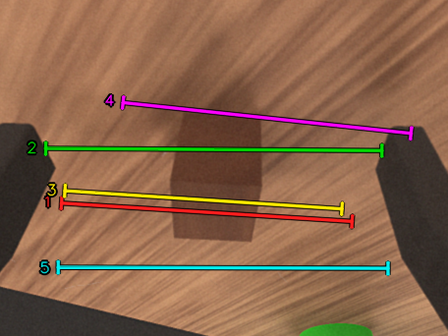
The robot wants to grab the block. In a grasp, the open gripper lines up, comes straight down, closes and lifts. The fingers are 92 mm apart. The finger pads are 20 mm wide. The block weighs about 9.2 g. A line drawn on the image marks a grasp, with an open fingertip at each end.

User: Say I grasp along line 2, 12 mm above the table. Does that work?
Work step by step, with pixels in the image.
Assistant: Open fingertips: [45, 148] and [381, 150]
Way in: clear.
The fingers overlap it by 12 mm from their tips.
Width at the pads: 22 mm
Once gripped, the pads press on it head-on.
Weight: about 9.2 g
Center of mass: [217, 177], 10 mm horizontally from the middle of where it's gripped
The pads can hold that.
Answer: Yes
